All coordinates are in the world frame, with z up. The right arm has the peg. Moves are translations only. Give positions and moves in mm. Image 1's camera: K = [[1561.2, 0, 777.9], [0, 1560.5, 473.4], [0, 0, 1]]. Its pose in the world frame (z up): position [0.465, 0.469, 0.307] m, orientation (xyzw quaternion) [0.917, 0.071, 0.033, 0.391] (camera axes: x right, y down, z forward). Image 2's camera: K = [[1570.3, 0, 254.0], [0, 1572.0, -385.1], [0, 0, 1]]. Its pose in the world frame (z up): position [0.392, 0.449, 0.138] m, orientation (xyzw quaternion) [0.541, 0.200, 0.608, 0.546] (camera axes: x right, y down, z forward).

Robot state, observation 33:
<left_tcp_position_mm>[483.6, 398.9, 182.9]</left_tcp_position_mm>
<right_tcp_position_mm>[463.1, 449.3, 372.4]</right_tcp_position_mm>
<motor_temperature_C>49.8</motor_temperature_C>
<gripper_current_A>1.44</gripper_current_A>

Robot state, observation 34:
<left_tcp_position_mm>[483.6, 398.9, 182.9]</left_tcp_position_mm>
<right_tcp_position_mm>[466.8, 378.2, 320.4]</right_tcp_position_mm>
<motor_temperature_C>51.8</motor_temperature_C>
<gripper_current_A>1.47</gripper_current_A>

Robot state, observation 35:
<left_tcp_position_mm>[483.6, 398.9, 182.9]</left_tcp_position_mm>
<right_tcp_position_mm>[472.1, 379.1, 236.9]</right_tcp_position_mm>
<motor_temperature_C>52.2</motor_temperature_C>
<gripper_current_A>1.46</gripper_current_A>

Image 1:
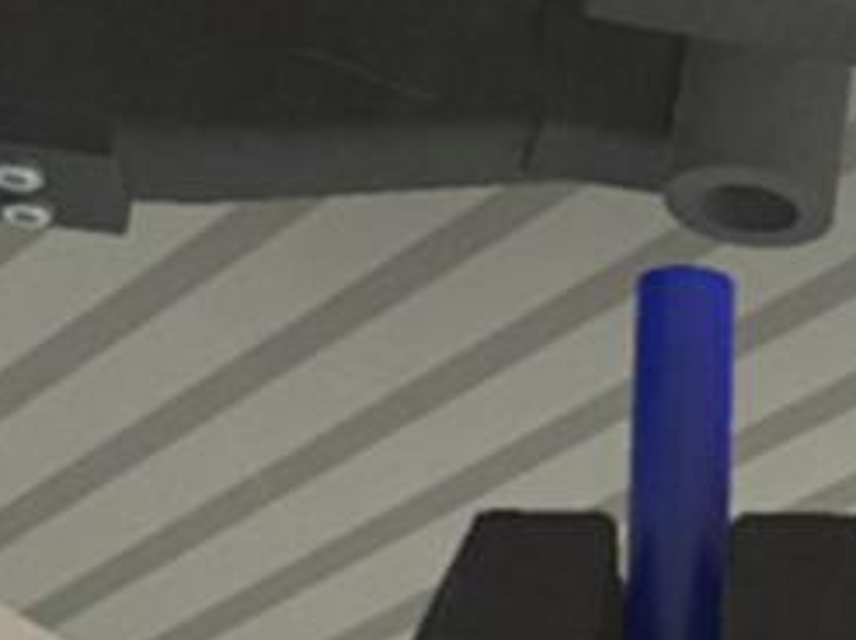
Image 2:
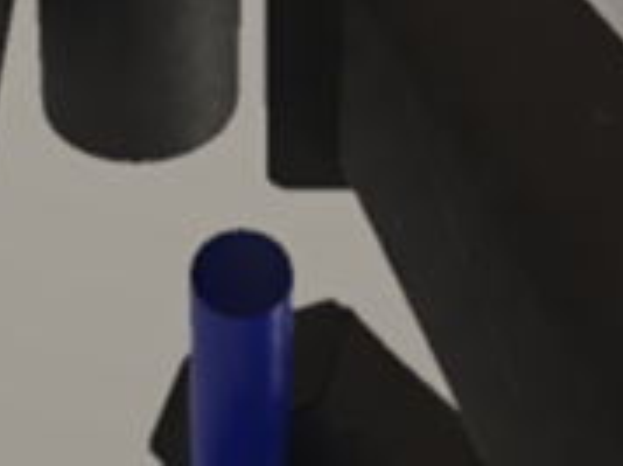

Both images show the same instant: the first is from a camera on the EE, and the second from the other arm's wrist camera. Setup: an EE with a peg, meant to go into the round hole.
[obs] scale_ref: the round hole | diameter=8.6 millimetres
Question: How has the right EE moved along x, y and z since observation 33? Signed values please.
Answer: [9.0, -70.2, -135.5]
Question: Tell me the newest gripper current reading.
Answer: 1.46 A
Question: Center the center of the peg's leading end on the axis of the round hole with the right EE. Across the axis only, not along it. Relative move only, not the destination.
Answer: [4.3, -7.7, -3.6]
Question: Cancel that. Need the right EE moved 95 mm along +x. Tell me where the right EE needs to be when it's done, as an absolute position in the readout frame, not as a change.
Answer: [567.1, 379.1, 236.9]
